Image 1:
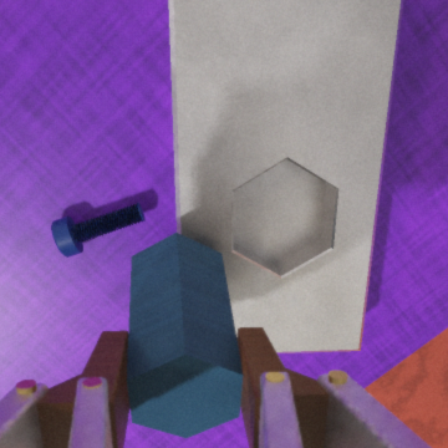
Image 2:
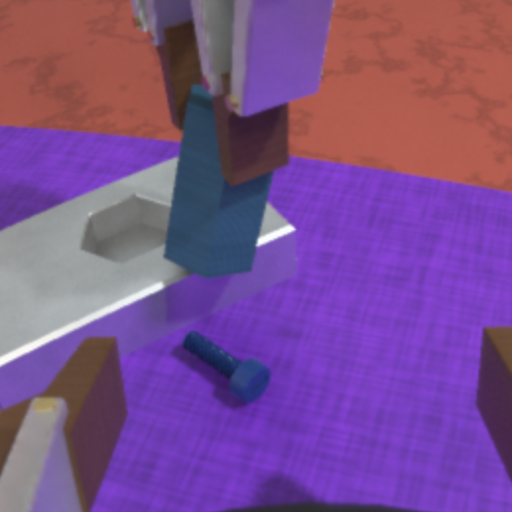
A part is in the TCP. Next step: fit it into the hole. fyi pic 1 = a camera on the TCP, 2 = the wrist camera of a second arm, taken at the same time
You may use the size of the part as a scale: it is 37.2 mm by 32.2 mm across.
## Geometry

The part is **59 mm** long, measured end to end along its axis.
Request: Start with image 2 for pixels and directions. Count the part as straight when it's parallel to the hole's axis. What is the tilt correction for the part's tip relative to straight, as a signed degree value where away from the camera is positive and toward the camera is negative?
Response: +7°
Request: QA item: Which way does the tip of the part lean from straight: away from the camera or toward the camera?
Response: The tip leans 7° toward the camera.
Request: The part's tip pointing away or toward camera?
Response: toward
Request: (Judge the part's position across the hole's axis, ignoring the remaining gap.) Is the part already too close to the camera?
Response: Yes
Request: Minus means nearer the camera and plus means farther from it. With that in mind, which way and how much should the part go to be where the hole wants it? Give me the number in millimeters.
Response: +33.1 mm
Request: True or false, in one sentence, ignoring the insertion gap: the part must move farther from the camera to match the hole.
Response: True, it must move farther from the camera.
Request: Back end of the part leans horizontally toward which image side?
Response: Right
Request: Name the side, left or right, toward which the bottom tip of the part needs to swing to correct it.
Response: right
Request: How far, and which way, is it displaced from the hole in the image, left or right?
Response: 28.7 mm right
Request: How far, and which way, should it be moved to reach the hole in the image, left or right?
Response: 28.7 mm left
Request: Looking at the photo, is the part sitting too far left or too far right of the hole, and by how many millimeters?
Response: Too far right, 28.7 mm
